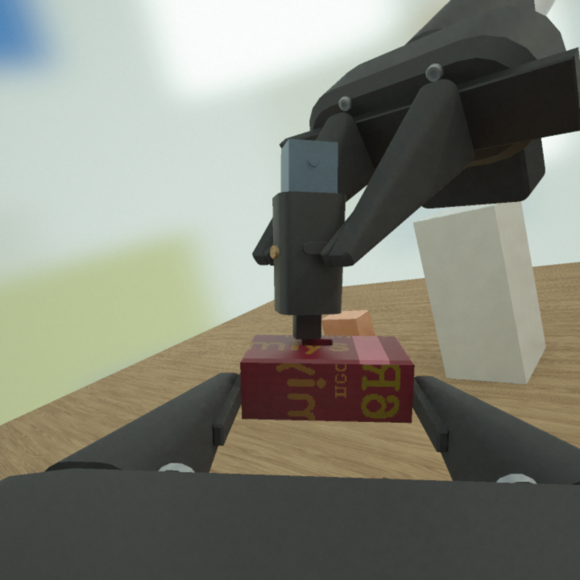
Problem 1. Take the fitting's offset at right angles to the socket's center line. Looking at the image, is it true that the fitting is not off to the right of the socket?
Yes
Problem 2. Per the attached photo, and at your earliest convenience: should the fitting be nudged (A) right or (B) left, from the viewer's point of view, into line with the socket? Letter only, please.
A
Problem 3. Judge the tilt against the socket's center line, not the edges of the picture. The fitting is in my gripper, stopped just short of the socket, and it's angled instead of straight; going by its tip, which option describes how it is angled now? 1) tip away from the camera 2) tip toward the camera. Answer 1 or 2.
2
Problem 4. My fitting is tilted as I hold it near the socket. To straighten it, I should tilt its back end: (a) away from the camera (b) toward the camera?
b
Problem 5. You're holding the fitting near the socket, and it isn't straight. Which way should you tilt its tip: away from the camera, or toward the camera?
away
